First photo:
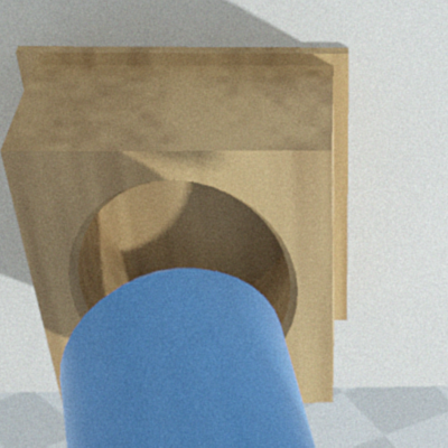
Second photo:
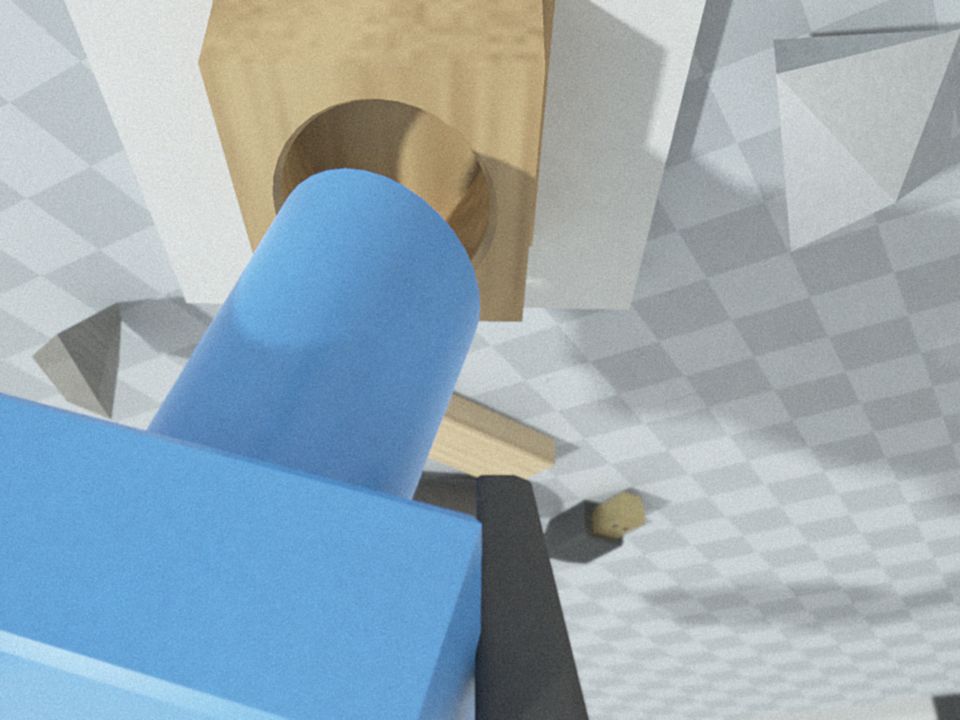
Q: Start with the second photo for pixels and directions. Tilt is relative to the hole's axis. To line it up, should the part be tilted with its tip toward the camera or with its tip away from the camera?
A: Tilt it 3° with its tip toward the camera.
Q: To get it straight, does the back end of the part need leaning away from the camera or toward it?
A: Away from the camera
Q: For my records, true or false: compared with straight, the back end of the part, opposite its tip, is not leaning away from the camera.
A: True
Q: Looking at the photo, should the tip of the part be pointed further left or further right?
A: It should be pointed further left.
